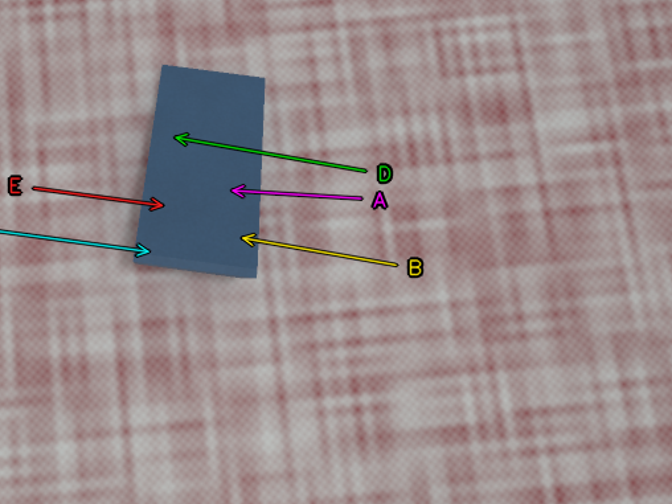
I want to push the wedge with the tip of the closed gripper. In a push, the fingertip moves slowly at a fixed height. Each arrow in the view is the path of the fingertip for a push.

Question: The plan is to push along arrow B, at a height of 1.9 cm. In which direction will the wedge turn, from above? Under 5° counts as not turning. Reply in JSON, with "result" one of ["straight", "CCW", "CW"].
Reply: {"result": "CW"}
